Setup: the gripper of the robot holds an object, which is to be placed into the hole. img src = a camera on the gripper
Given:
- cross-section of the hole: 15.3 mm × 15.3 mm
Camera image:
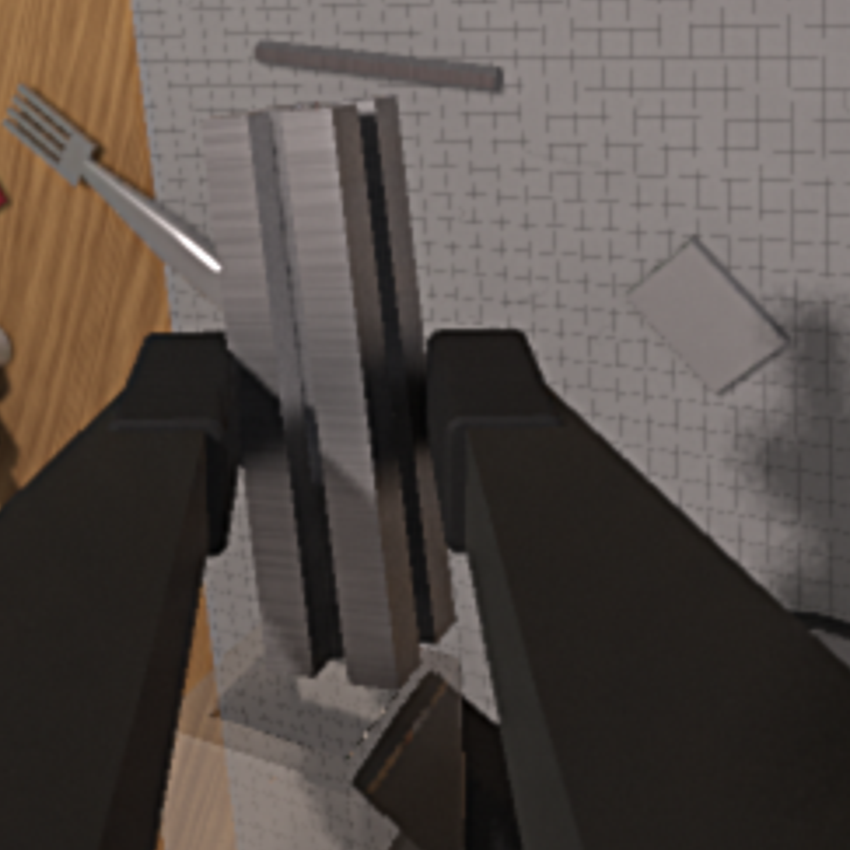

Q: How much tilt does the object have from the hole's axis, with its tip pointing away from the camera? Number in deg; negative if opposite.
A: -6

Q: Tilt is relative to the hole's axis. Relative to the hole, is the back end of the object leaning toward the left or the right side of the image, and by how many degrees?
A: Toward the left side, 5 degrees

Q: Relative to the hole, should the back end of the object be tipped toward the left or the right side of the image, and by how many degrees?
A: Toward the right side, 5 degrees

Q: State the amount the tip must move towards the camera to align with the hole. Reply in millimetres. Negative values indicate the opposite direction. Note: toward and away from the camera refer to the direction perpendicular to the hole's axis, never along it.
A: 2.6

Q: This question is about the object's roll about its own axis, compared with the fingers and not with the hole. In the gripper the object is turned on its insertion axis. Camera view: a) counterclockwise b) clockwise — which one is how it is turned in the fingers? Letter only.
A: b

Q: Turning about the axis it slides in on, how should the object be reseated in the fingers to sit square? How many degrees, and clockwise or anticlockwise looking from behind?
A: 28 degrees anticlockwise

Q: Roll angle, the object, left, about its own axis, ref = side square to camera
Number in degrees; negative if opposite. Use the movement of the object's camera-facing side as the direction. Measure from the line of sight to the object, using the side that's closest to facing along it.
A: 29

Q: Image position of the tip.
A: (363, 645)

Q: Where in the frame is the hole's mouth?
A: (313, 690)

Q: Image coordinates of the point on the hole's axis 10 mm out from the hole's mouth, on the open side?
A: (310, 600)

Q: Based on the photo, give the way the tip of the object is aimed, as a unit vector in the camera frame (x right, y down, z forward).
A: [0.11, 0.99, 0.05]

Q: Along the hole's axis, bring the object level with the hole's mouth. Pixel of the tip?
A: (364, 673)

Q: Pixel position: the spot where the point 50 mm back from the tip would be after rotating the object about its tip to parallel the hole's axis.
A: (349, 180)

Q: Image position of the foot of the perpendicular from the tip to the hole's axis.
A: (312, 662)
